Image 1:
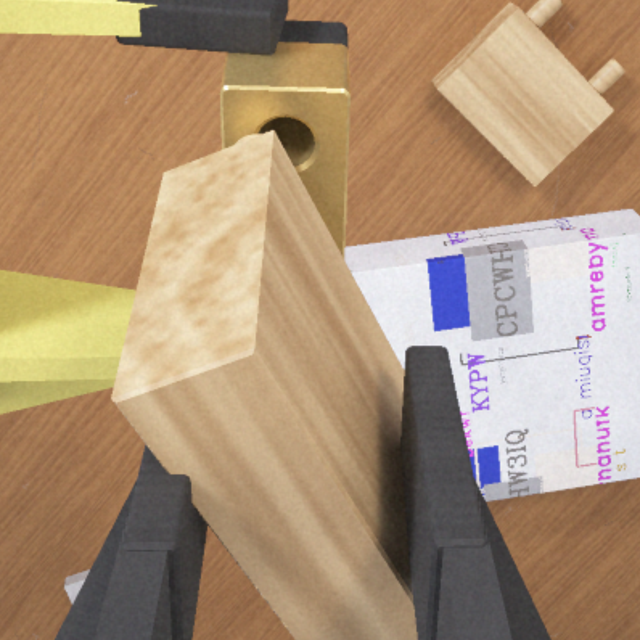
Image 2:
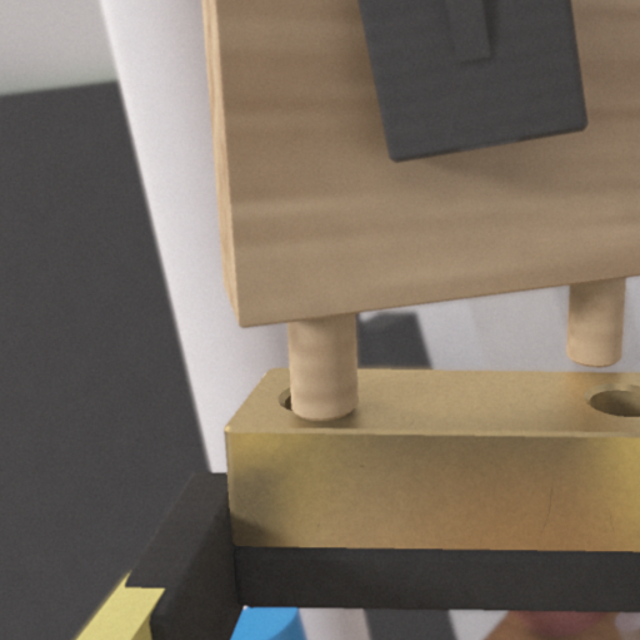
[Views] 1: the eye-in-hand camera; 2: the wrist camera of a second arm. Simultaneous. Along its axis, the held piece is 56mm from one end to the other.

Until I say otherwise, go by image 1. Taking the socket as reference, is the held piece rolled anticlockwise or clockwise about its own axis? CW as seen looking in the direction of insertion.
Anticlockwise
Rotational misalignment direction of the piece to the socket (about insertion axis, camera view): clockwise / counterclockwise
counterclockwise
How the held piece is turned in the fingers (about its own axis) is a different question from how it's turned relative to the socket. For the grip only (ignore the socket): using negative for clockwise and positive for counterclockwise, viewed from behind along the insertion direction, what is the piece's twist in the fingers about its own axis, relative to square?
25°
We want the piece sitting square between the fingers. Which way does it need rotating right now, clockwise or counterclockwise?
It needs rotating clockwise, by 25°.
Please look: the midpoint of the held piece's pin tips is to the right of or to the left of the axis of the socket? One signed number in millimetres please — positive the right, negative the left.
+4.2
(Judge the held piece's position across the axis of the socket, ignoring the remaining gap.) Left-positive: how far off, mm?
-4.2 mm
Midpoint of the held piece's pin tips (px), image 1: (314, 255)
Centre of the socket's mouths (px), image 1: (285, 254)
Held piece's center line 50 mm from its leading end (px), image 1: (307, 510)
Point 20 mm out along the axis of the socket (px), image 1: (281, 340)
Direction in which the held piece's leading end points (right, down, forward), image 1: [-0.07, -0.58, 0.81]
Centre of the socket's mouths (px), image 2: (470, 397)
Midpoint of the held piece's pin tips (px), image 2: (471, 381)
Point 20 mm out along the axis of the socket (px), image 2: (471, 236)
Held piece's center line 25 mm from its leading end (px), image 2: (472, 185)
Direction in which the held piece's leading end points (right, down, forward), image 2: [-0.01, 0.97, 0.23]
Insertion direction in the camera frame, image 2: [-0.01, 0.98, 0.22]
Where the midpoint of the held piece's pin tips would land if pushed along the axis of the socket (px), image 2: (470, 383)
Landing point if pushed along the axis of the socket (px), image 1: (314, 254)
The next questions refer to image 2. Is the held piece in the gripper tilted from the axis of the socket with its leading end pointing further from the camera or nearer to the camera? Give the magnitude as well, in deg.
0°
